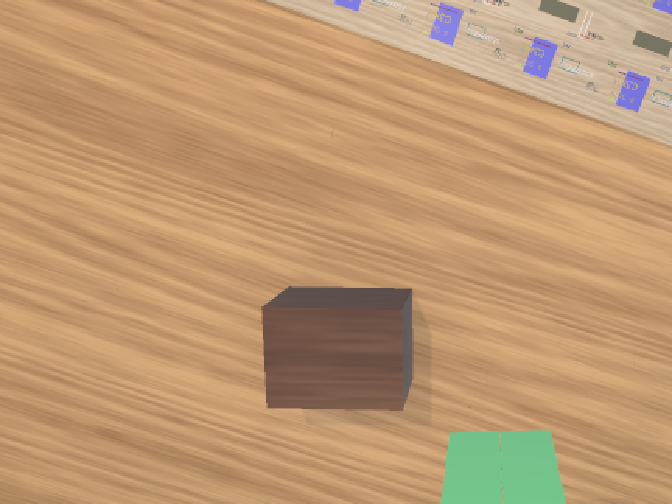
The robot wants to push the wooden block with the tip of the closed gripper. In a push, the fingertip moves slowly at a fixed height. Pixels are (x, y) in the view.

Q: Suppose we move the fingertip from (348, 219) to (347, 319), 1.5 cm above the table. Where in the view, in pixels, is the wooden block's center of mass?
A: (342, 345)

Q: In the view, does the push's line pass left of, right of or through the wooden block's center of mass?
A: Through it

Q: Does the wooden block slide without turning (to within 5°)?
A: Yes
